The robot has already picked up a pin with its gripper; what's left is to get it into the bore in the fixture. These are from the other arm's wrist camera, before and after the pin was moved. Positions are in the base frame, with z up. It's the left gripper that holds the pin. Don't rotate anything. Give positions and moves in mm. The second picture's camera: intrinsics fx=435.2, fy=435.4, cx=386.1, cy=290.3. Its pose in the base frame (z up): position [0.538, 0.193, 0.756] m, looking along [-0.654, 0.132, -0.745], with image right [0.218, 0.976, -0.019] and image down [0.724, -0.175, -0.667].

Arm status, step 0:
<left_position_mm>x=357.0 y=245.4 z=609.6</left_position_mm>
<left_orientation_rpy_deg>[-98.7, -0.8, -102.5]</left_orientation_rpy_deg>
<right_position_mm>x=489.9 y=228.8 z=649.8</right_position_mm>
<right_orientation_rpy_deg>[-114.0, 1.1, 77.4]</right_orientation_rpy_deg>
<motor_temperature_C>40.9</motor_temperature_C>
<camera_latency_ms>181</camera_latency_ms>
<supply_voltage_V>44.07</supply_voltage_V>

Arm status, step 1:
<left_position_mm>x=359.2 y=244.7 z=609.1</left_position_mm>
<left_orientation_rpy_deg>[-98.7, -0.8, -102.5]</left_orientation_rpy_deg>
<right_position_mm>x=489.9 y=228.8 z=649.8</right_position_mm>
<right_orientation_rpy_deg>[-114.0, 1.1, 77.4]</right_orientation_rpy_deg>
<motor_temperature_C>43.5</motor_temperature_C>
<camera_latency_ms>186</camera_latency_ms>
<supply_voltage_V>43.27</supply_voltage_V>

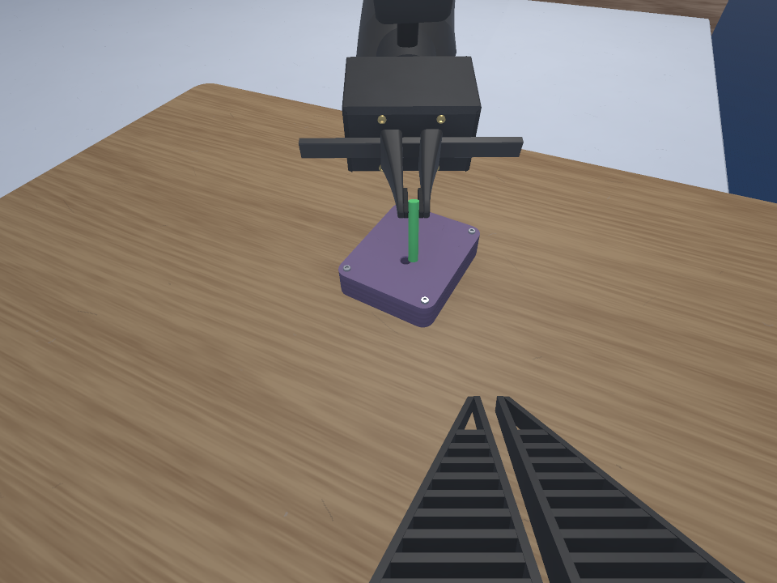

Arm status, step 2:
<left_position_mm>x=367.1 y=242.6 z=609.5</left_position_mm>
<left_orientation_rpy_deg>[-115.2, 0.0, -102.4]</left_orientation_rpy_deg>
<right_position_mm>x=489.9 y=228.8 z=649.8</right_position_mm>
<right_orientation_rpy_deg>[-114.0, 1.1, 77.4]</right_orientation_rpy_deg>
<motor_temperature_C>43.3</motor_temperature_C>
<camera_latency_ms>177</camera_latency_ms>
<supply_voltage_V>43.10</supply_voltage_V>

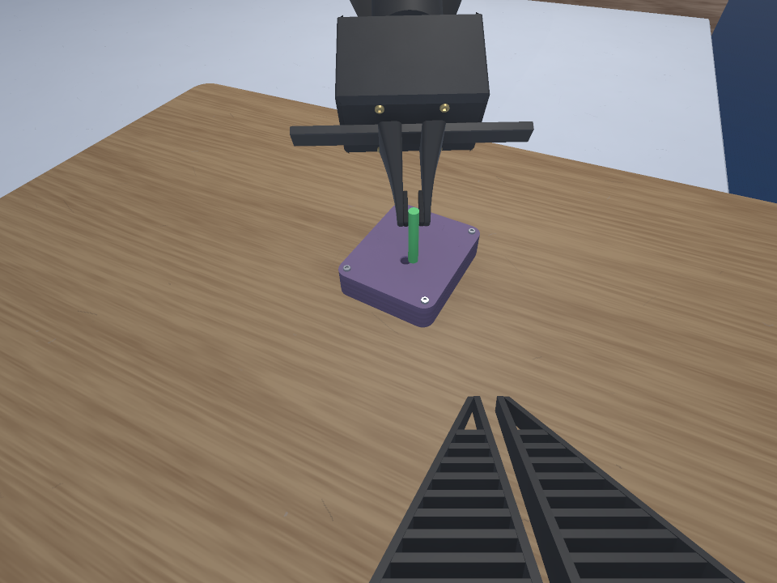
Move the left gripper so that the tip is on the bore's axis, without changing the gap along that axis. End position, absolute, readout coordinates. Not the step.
x=364.5 y=238.8 z=609.5
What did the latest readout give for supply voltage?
43.10 V
